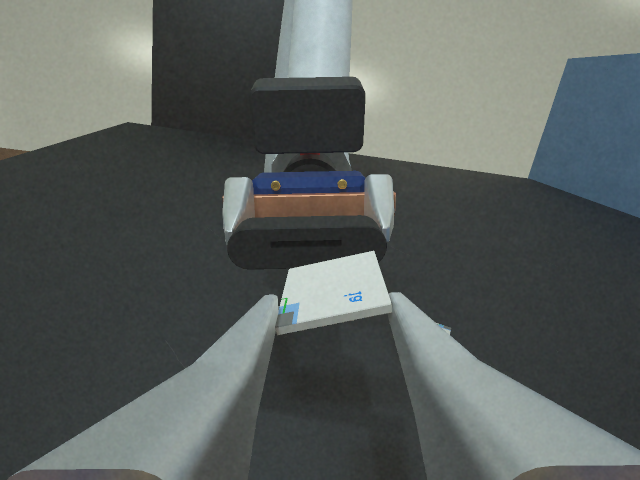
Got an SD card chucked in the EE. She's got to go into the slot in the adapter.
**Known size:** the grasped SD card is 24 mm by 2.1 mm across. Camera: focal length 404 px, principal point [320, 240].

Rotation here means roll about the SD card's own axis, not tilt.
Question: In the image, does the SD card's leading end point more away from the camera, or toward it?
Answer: Away
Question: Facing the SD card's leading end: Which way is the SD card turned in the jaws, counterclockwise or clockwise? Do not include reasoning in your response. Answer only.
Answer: Clockwise
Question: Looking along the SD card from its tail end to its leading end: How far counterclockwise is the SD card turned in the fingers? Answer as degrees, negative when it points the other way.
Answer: +12
